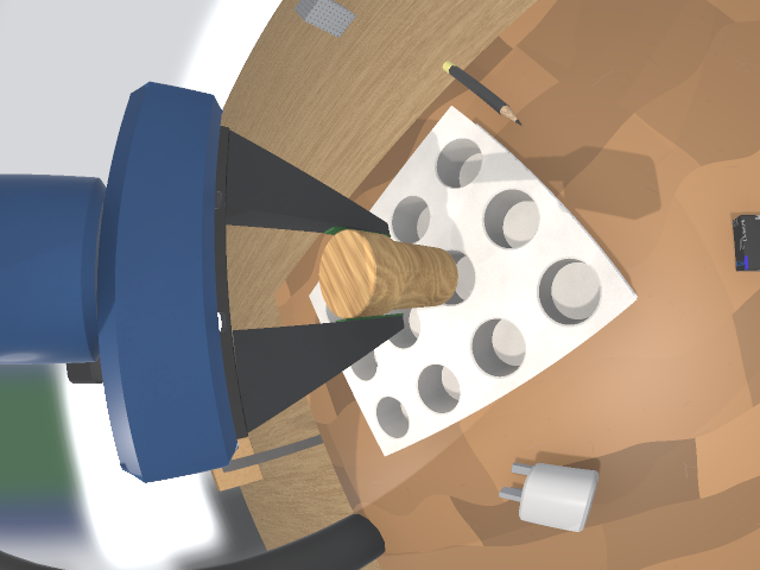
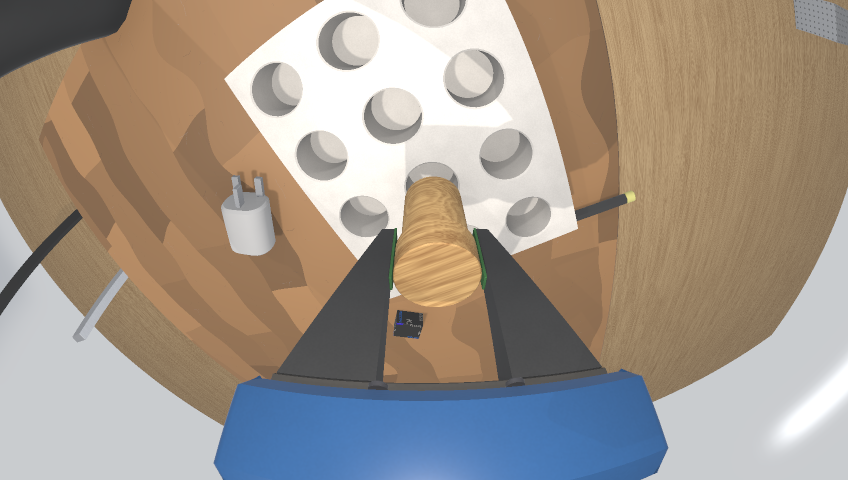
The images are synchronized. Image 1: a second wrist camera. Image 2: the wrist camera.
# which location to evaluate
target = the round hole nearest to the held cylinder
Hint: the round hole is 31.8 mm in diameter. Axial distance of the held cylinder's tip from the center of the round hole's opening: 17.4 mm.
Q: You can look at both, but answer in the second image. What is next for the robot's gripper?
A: It's lined up and straight, so guide it straight in.
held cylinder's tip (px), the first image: (432, 276)
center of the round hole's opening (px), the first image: (450, 277)
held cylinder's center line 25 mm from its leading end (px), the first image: (402, 275)
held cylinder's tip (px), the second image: (433, 201)
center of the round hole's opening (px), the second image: (432, 187)
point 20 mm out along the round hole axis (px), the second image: (433, 204)
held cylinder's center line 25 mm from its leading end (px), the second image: (434, 227)
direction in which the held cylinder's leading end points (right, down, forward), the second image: [0.00, -0.62, 0.79]
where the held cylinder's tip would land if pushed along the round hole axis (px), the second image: (432, 187)
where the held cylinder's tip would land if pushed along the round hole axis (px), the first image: (450, 277)
